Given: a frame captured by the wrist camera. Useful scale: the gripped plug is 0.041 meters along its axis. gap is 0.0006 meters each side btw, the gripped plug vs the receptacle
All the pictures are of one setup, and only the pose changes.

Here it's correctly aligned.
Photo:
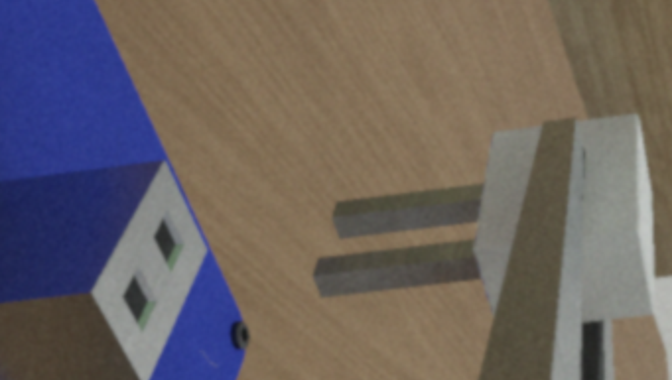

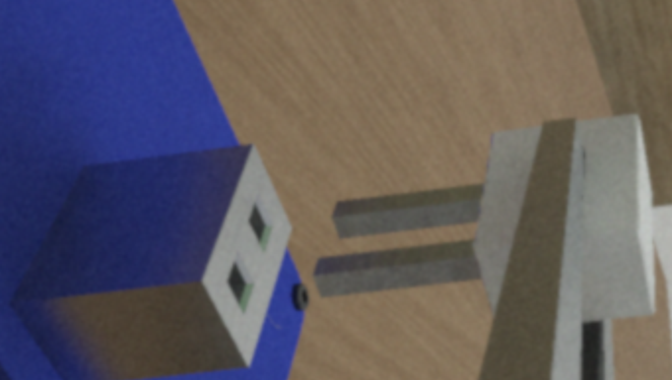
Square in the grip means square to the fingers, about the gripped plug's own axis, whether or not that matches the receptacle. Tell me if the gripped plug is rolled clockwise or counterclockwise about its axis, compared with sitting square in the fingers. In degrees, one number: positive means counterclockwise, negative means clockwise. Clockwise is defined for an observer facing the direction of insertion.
0

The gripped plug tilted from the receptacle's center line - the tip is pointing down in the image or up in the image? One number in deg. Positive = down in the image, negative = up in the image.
0
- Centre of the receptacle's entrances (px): [251, 251]

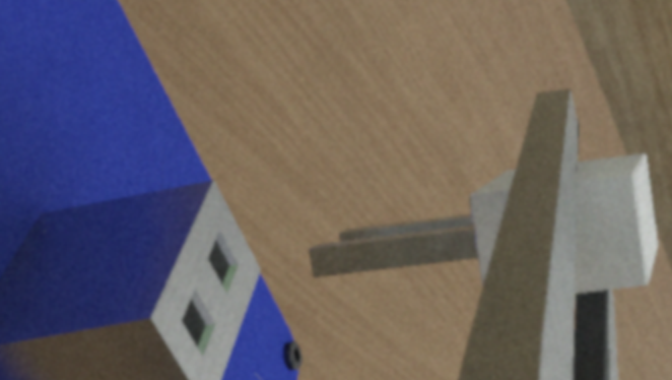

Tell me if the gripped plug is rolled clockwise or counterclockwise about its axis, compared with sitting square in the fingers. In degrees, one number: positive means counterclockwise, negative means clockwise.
-28

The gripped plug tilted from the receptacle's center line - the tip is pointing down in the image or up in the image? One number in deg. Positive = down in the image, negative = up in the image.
-3
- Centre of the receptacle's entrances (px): [211, 291]

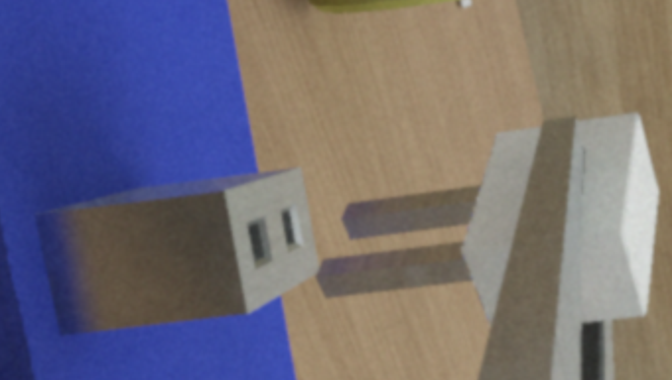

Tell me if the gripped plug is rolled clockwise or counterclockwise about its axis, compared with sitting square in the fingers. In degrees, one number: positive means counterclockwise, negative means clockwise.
0

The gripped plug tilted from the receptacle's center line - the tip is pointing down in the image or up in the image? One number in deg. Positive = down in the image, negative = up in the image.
1
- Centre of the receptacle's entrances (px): [276, 234]

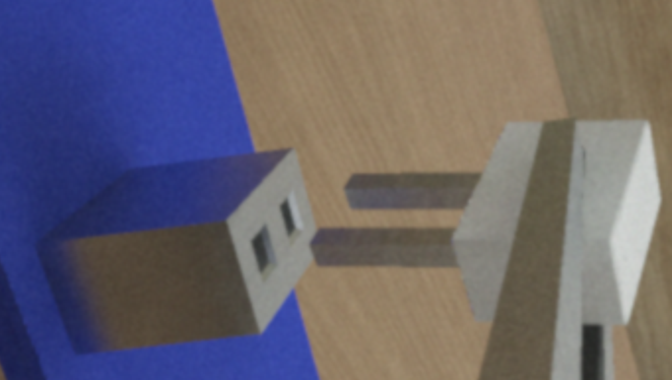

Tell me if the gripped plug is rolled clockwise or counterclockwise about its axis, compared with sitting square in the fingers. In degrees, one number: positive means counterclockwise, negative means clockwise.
0

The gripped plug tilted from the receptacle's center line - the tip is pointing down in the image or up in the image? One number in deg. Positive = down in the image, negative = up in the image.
-6
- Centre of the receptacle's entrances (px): [278, 235]

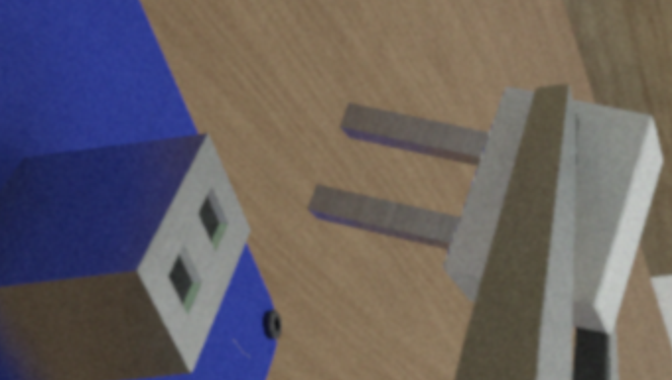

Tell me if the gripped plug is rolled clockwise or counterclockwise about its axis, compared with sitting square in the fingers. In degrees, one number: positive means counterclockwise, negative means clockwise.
30

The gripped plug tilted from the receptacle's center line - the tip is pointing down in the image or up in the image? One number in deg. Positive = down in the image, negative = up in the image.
-19
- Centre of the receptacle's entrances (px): [200, 248]
